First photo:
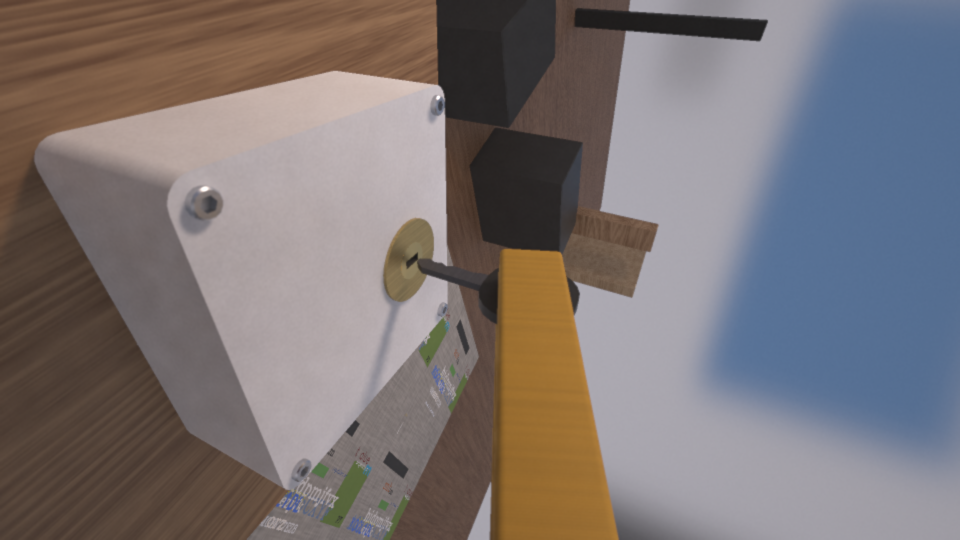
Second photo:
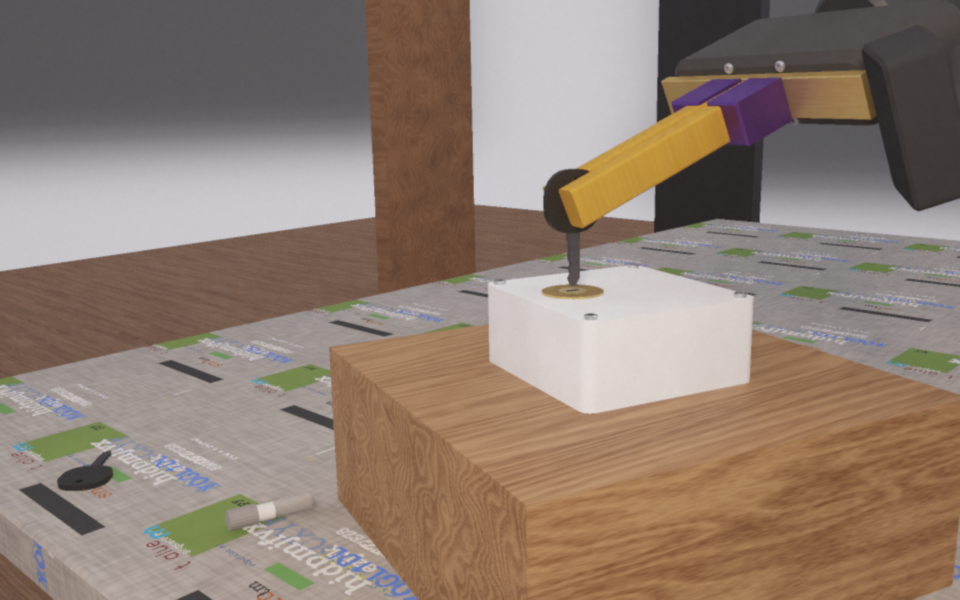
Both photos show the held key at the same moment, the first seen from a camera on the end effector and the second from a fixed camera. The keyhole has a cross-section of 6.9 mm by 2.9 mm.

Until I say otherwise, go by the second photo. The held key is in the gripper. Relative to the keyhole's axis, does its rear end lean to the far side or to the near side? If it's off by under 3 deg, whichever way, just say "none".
none
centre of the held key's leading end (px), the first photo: (418, 262)
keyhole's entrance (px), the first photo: (412, 260)
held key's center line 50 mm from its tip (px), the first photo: (571, 309)
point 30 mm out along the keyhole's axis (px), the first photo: (497, 287)
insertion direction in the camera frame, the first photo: [-0.90, -0.27, 0.34]
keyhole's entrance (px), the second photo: (572, 290)
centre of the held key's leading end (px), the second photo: (572, 284)
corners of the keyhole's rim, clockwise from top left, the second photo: (564, 290), (577, 289), (580, 290), (567, 291)
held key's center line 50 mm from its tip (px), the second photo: (572, 171)
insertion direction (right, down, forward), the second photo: [0.02, 0.97, 0.22]
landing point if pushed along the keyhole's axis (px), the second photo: (572, 290)
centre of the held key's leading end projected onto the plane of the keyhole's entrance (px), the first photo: (412, 260)
